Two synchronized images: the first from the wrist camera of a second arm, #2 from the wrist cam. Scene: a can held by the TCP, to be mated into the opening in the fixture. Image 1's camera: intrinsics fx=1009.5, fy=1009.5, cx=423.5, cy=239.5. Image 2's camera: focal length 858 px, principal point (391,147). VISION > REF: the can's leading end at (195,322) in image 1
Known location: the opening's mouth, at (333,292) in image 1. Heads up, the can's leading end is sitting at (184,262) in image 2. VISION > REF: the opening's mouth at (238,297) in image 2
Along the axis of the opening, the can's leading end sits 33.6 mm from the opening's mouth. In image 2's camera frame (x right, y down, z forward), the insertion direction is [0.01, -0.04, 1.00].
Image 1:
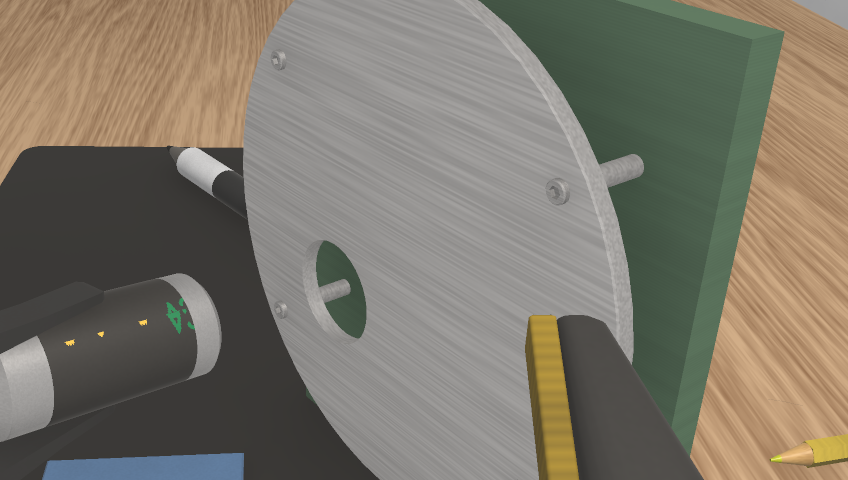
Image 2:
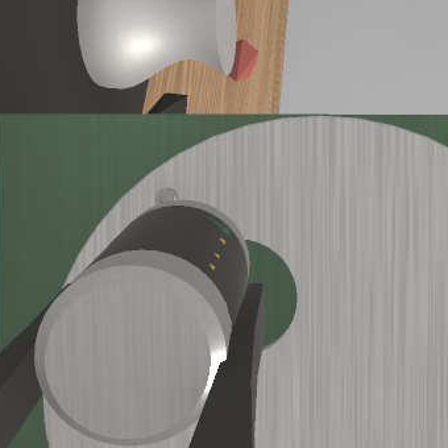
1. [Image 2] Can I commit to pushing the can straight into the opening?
No. Swing the can's back end 6.3° left and 4.5° toward the top of the picture, pivoting on its leading end. Shift the can 4.8 mm right and 14.6 mm toward the bottom of the picture. Then guide it straight in.
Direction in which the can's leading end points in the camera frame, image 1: [0.69, -0.19, 0.69]
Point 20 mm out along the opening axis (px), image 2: (221,316)
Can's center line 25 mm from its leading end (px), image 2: (165,296)
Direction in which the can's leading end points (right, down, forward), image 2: [-0.10, -0.12, 0.99]
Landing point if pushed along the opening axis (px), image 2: (218,239)
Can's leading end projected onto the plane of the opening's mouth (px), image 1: (302,285)
